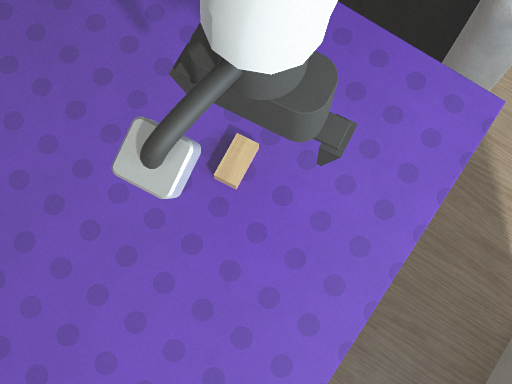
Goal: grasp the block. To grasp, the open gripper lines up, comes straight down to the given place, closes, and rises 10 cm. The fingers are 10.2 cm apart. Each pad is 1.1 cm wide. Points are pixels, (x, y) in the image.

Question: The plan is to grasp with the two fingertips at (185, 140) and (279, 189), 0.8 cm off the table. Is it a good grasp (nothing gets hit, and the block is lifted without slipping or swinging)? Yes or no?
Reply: Yes
